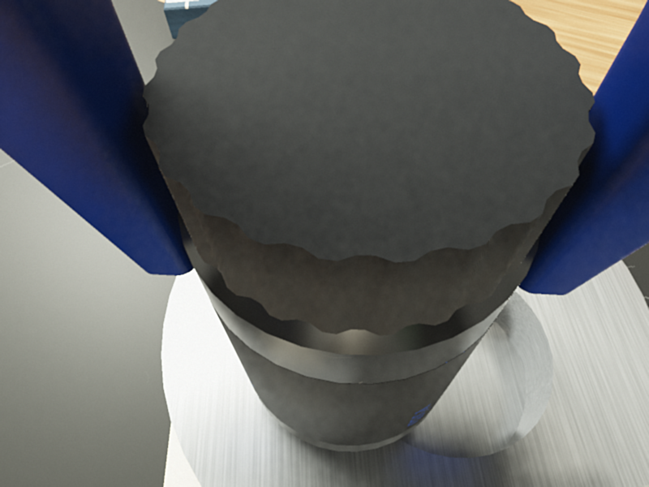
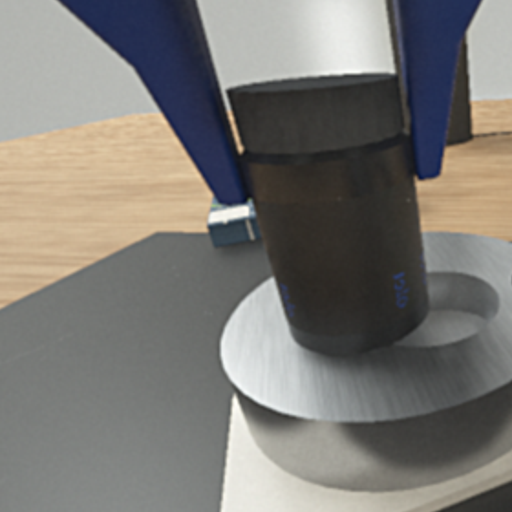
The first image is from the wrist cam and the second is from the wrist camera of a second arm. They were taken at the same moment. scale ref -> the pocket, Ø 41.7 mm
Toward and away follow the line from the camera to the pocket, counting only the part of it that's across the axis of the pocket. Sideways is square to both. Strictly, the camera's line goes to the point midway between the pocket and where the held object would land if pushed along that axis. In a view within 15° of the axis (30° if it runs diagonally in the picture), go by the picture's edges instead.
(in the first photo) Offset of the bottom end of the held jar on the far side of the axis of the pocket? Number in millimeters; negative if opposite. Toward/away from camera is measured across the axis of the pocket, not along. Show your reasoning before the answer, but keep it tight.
The first photo: lower end at (346, 347), pocket at (446, 346)
The second photo: lower end at (362, 317), pocket at (430, 304)
Let g be the gap along the axis, d the offset away from the first photo's camera, and s the offset to the right in the first photo
s ≈ -18.6 mm
In the first photo it looks -10.3 mm out along the axis: 0.42 g + 0.89 d + 0.2 s = -10.3
In the second photo it looks -1.2 mm out along the axis: 0.85 g + 0.51 d - 0.1 s = -1.2
Solving: g = 1.2 mm, d = -7.9 mm
So: -7.9

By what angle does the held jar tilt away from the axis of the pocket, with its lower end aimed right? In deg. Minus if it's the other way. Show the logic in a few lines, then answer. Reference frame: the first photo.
Lower end at (346, 347)
50 mm back along its center line: (357, 182)
If it were straight, that would be at (357, 182)
The difference has a component of 0.0 px right
At about 8.91 px/mm, that's 0.0 / 8.91 = 0.0 mm
Its tail end leans asin(0.0 / 50) = 0° that way
So: 0

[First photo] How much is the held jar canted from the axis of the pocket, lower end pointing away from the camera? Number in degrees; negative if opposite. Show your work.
Lower end at (346, 347)
50 mm back along its center line: (357, 182)
If it were straight, that would be at (357, 182)
The difference has a component of 0.0 px farther from the camera
At about 7.1 px/mm, that's 0.0 / 7.1 = 0.0 mm
Its tail end leans asin(0.0 / 50) = 0° that way
So: 0
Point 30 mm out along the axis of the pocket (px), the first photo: (487, 271)
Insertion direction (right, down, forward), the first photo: [0.02, 0.55, 0.83]
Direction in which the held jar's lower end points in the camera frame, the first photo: [0.02, 0.55, 0.83]
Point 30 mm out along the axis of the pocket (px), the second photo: (419, 210)
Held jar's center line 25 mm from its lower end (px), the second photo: (346, 237)
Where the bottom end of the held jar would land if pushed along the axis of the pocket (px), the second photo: (363, 320)
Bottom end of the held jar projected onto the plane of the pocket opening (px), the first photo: (346, 349)
